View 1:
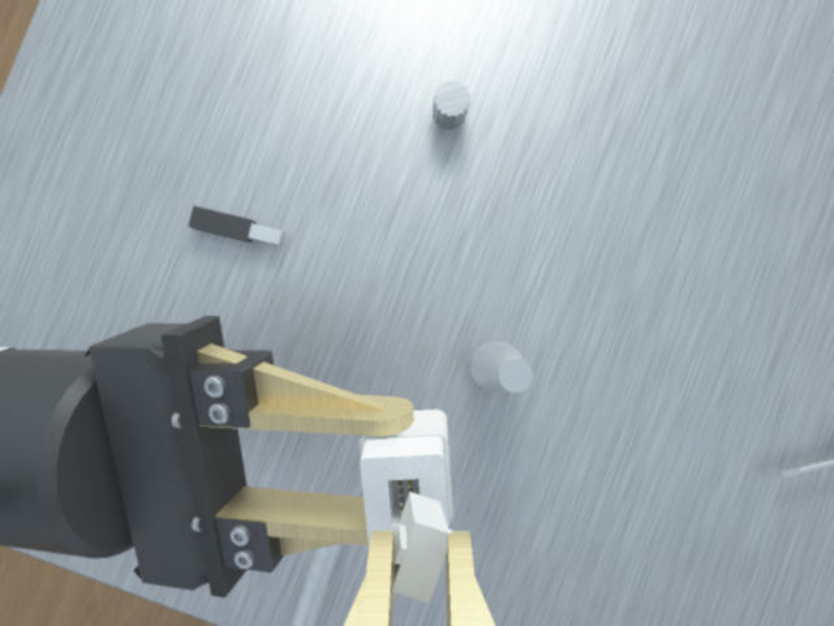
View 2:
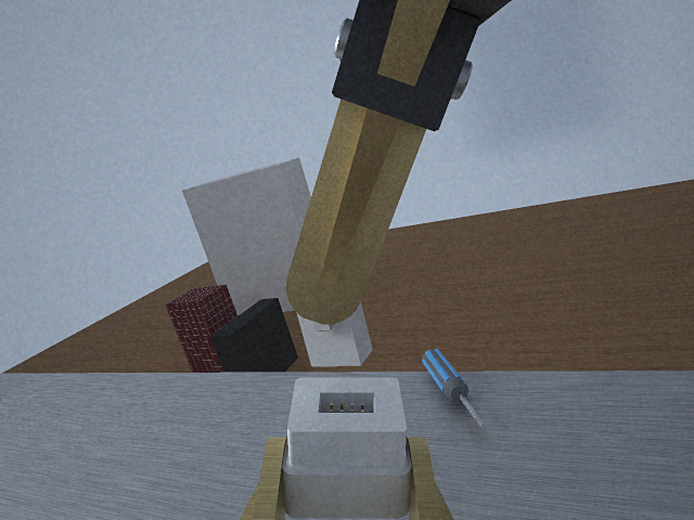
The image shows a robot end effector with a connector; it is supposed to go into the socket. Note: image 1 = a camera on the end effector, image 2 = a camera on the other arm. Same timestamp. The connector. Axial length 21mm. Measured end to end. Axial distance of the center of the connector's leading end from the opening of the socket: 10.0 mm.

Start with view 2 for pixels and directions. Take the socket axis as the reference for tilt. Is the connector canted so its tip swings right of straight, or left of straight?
Right
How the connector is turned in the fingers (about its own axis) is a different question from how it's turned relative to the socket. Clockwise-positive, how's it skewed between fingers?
+19°
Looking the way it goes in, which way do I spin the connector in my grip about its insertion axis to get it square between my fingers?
Counterclockwise
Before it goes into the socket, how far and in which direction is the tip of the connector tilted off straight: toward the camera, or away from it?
6° toward the camera
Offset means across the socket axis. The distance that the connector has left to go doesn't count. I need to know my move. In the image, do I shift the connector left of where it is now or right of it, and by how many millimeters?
Right of it, 1.1 mm
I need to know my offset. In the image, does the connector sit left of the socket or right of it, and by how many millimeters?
Left of it, 1.1 mm
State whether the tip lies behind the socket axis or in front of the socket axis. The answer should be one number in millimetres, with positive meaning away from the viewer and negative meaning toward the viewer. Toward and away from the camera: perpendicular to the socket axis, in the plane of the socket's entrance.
3.0
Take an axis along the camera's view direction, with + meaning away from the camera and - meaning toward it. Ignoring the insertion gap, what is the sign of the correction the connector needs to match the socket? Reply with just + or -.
-
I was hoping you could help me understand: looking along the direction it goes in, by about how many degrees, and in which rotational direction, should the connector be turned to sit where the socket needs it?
24° counterclockwise
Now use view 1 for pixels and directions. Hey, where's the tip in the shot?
(415, 522)
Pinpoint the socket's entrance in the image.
(405, 502)
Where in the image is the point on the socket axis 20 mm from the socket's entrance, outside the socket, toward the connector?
(401, 555)
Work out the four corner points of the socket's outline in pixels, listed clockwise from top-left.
(387, 480), (418, 478), (422, 524), (392, 526)
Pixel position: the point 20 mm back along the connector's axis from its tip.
(421, 560)
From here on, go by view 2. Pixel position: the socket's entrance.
(347, 402)
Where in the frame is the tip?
(342, 359)
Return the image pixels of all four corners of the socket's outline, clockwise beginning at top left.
(320, 392), (373, 392), (375, 412), (318, 412)
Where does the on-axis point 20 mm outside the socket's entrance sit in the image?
(347, 327)
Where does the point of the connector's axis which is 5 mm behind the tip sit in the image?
(337, 340)
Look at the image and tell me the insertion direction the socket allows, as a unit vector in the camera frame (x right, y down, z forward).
[0.00, 0.94, 0.33]
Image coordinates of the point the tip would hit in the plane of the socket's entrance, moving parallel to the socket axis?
(342, 394)
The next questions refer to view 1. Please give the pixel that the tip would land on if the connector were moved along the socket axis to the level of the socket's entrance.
(416, 498)
